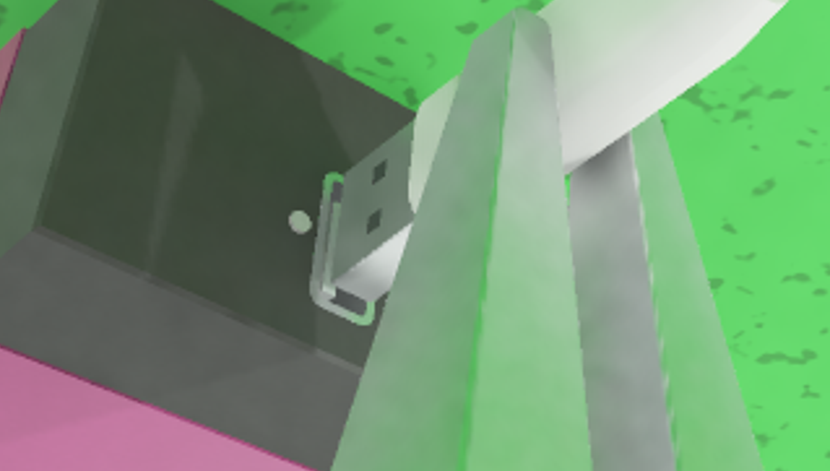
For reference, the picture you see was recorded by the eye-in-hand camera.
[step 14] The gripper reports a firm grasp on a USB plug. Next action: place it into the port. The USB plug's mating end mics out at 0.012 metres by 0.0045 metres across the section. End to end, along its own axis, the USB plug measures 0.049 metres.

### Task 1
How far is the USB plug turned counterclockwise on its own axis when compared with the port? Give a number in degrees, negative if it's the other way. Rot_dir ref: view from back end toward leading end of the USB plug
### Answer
0

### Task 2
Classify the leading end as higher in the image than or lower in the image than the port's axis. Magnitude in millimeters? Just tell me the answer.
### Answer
0.2 mm higher

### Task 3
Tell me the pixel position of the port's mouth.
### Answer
(348,247)

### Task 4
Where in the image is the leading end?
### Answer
(356,237)

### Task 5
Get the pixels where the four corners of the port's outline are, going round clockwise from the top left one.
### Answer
(332,179), (377,201), (365,318), (316,296)

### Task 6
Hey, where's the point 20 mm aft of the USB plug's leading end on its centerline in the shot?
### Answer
(506,126)

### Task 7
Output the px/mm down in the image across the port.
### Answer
11.3

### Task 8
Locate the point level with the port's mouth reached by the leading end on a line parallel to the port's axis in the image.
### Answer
(347,244)

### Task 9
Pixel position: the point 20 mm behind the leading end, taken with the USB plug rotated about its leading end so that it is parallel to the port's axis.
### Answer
(506,125)

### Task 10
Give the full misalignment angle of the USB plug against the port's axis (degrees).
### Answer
0
